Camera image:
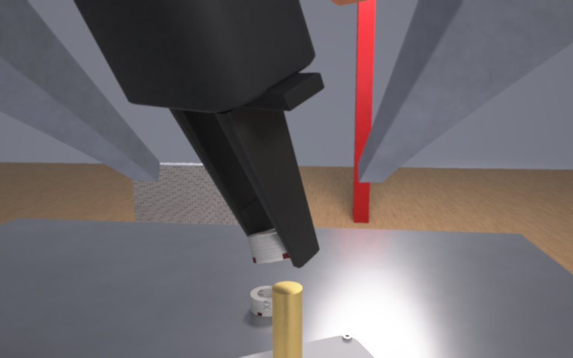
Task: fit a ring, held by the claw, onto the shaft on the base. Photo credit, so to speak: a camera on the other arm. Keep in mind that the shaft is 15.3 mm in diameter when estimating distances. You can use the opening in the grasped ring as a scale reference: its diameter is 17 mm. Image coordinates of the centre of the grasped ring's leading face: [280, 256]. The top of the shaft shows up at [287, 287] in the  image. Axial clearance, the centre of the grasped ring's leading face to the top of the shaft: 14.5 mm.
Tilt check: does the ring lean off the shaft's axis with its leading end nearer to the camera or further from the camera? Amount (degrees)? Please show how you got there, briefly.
If it were straight, the ring would be seen about 69° from end-on
It's seen about 81° from end-on
Its back end leans 81 - 69 = 12° further from the camera, so its leading end points nearer to the camera
Final answer: nearer, 12°
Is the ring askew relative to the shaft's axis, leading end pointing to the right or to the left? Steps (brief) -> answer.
Leading end at [280, 256]
10 mm back along its center line: [276, 236]
If it were straight, that would be at [279, 237]
The difference has a component of 3.8 px to the left
At about 1.98 px/mm, that's 3.8 / 1.98 = 1.9 mm
Its back end leans asin(1.9 / 10) = 11° that way, so its leading end points to the right
Final answer: right
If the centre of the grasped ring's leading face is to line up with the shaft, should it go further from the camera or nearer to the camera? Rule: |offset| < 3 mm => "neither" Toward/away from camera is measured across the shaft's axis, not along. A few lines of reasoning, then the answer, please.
Leading end at [280, 256], shaft at [287, 287]
Gap along the axis ≈ 14.5 mm
Pushed straight on, it lands at [280, 282]
Its miss has a component of 4.9 px further from the camera
Scale that way ≈ 0.86 px/mm
Offset = 4.9 / 0.86 = 5.7 mm
Final answer: nearer
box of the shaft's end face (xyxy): [271, 281, 302, 294]
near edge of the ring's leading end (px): [278, 261]
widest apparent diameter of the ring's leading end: 56 px
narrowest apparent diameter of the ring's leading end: 8 px
